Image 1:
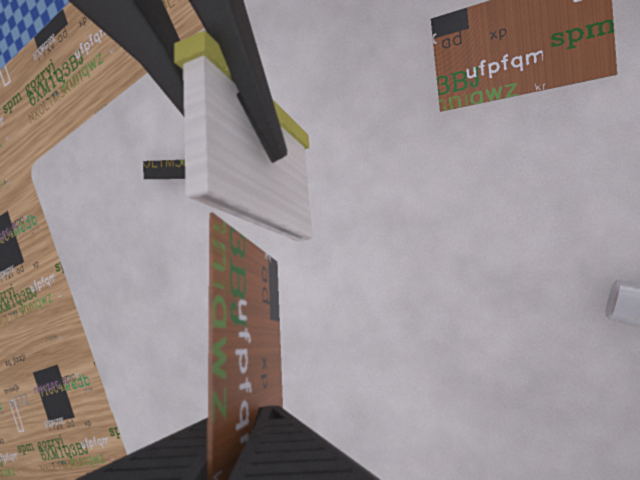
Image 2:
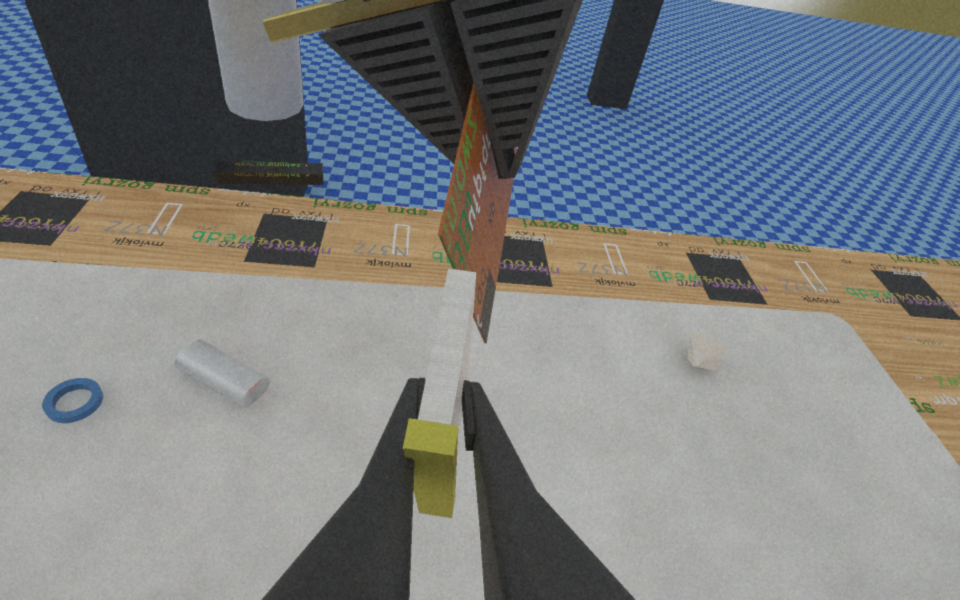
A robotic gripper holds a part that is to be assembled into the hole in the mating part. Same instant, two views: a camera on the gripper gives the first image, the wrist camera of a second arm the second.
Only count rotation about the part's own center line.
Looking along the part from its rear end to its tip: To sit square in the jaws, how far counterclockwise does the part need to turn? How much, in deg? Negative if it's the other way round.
-6
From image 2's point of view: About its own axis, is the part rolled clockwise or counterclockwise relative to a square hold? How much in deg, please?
6° clockwise
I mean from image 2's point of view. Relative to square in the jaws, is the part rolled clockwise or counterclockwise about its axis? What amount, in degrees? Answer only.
6° clockwise
